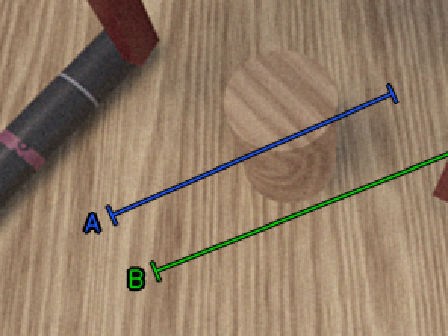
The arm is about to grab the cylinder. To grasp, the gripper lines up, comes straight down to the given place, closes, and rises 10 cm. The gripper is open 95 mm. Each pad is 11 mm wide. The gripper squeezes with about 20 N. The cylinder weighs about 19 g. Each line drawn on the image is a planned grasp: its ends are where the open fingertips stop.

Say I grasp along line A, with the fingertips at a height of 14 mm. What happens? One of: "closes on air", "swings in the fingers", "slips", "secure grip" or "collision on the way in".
secure grip
